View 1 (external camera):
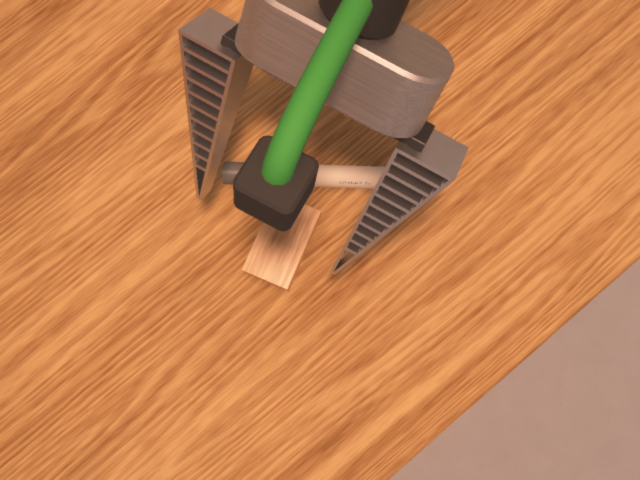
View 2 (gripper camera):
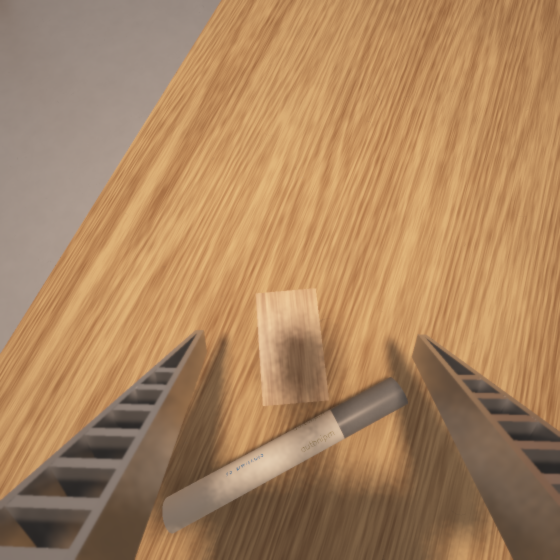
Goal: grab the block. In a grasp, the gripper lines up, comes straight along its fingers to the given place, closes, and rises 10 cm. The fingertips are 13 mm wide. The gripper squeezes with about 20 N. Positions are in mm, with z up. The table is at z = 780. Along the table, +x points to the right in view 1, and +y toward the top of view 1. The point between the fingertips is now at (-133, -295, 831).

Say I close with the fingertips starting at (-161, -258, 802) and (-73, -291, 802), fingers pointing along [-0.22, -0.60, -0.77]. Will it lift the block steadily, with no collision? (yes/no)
yes
